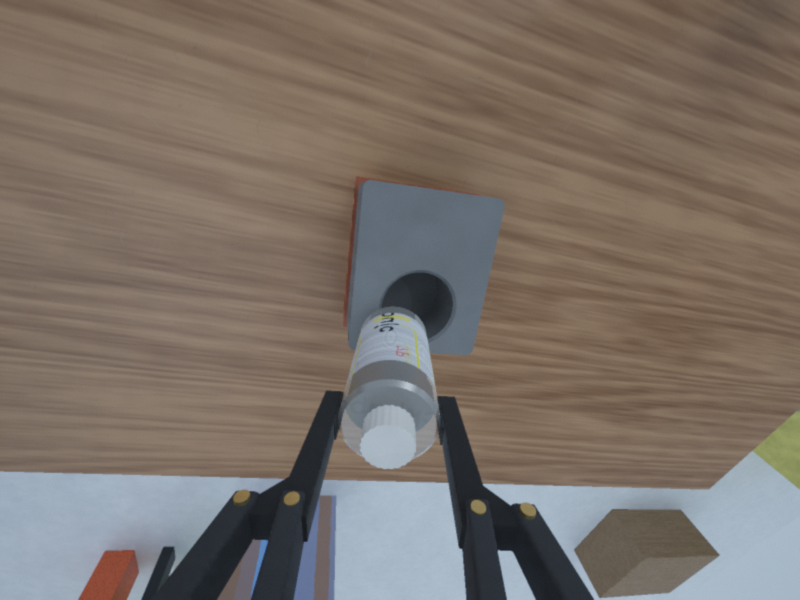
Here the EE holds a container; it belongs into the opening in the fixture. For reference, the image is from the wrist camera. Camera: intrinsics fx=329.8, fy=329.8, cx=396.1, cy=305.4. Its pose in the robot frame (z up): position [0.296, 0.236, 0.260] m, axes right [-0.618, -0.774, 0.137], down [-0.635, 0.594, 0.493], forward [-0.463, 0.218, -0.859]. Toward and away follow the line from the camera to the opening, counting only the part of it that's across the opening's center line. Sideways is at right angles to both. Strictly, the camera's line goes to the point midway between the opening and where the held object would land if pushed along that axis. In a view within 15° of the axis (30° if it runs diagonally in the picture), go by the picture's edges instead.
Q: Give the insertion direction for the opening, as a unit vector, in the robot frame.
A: [-0.12, 0.14, -0.98]
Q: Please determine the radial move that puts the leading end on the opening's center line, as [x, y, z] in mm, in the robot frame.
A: [0.4, -24.5, -3.5]
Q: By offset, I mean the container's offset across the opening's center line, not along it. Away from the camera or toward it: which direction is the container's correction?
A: Toward the camera.
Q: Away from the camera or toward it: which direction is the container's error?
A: Away from the camera.
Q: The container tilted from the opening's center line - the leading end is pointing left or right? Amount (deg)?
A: right, 10°
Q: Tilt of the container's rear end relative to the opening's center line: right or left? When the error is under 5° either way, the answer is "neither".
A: left
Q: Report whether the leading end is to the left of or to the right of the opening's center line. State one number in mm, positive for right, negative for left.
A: -24
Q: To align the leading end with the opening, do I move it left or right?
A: right
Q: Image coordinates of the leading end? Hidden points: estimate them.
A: (393, 336)
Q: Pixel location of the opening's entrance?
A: (418, 309)
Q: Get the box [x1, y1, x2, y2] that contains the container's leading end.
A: [363, 308, 423, 362]
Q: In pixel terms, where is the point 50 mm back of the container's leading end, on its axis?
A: (391, 376)
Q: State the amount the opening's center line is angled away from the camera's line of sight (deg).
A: 24°
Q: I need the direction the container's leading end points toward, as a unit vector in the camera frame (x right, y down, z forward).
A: [0.01, -0.35, 0.94]
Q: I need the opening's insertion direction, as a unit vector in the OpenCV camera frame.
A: [-0.16, -0.32, 0.93]
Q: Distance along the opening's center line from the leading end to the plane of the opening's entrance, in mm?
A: 6 mm
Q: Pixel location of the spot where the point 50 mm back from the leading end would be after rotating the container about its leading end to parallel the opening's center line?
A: (407, 373)
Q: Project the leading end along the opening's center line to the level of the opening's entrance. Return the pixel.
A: (392, 332)
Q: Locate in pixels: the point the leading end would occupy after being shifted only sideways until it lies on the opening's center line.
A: (420, 312)
